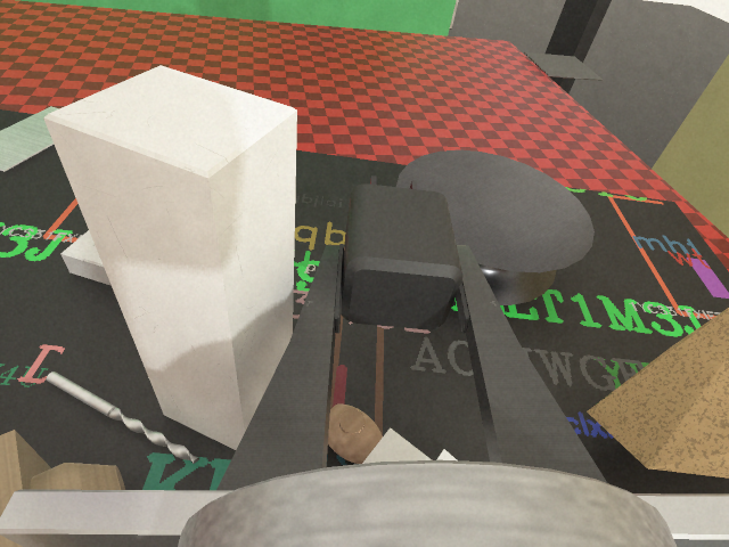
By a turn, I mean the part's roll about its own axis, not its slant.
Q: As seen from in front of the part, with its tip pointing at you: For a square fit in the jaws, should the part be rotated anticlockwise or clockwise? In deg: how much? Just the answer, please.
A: 7.9 degrees clockwise
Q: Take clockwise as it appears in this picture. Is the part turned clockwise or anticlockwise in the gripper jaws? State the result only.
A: Clockwise
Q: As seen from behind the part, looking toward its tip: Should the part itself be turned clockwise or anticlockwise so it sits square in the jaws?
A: Anticlockwise
